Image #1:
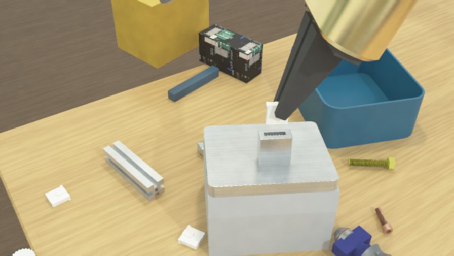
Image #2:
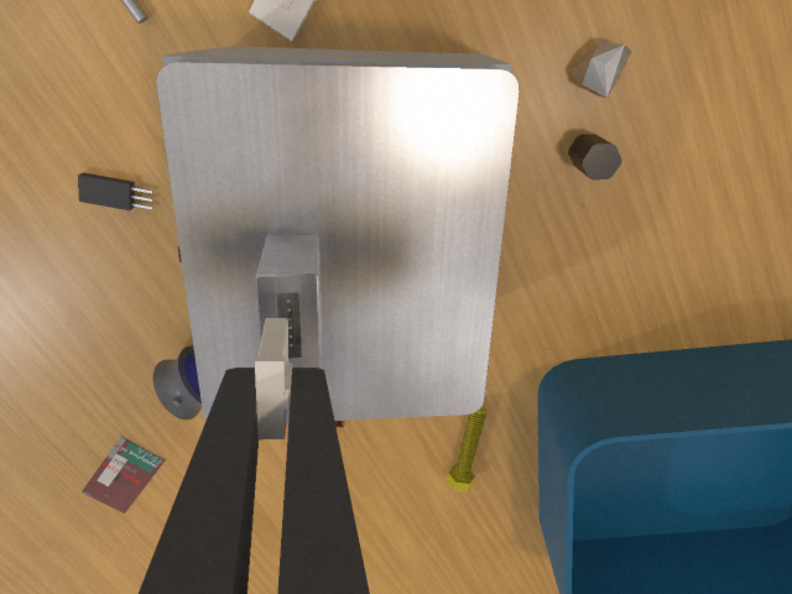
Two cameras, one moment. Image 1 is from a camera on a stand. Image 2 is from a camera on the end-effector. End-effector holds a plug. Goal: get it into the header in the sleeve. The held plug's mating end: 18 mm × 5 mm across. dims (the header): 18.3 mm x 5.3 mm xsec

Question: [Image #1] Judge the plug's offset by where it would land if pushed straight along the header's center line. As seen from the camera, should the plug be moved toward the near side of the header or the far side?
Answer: far
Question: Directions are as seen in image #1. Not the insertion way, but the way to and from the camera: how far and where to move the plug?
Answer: 2.0 mm farther from the camera
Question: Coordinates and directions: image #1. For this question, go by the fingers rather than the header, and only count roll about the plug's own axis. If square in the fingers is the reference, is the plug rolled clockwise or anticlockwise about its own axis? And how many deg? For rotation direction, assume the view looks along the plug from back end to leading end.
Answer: 0 degrees
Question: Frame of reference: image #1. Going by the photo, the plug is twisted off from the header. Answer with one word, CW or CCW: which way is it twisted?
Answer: CW
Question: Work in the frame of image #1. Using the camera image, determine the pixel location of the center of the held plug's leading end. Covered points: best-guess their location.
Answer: (276, 123)
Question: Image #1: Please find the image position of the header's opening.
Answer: (275, 133)
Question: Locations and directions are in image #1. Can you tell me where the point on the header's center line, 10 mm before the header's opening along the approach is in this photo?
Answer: (275, 123)
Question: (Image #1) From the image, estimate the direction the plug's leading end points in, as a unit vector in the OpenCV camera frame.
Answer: [-0.04, 0.84, 0.54]
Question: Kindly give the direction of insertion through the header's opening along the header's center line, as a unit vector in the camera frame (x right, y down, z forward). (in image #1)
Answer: [0.00, 0.84, 0.54]
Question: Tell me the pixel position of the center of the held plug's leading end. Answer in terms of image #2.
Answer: (277, 351)
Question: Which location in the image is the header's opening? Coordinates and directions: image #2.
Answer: (289, 326)
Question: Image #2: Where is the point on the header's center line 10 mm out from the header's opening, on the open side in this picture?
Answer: (287, 346)
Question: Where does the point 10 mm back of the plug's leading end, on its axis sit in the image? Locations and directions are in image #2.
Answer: (273, 377)
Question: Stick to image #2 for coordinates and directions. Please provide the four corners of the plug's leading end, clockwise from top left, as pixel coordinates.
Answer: (265, 317), (288, 317), (289, 383), (267, 383)
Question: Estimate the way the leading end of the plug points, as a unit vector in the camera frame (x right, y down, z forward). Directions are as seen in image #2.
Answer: [-0.11, -0.46, 0.88]
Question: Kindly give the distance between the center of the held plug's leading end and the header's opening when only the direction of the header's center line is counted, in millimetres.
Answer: 11.8
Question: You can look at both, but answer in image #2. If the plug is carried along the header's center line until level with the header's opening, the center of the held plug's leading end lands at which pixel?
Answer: (281, 327)
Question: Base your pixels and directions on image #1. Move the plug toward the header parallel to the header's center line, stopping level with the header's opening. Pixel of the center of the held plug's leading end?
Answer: (275, 134)
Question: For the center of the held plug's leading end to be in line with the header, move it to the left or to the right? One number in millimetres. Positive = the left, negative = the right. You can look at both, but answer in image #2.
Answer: -2.1
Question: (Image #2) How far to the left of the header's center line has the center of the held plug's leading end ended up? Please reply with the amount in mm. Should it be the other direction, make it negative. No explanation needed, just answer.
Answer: 2.1
